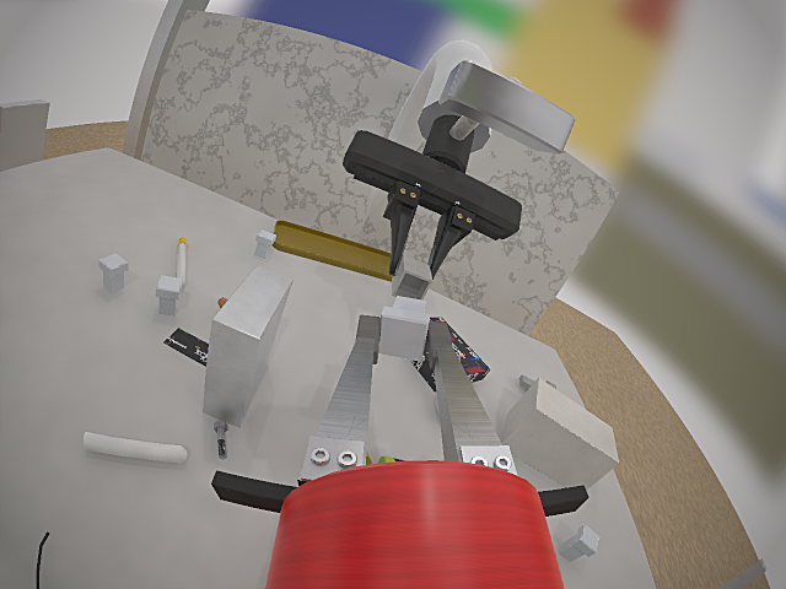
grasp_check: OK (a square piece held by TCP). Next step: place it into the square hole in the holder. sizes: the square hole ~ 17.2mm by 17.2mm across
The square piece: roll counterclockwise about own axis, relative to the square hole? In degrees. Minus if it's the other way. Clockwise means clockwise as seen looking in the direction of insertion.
17
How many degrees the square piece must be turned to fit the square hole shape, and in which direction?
17° clockwise
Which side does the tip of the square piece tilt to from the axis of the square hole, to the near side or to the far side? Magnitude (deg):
Far side, 6°
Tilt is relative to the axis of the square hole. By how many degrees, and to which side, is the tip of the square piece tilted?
9° to the right
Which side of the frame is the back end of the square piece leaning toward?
Left
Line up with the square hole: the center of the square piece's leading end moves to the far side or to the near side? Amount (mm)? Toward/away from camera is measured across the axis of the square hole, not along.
0 mm
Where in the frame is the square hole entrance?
[412, 288]
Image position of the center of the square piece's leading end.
[409, 311]
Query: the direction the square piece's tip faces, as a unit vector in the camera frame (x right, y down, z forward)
[0.17, -0.39, 0.90]
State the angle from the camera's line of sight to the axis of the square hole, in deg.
27°
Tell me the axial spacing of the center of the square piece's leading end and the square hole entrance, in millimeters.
29 mm
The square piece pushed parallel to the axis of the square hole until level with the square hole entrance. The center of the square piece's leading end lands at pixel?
[407, 288]
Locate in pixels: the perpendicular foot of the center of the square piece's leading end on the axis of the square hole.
[414, 311]
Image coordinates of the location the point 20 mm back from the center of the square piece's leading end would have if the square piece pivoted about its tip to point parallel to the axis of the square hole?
[411, 330]
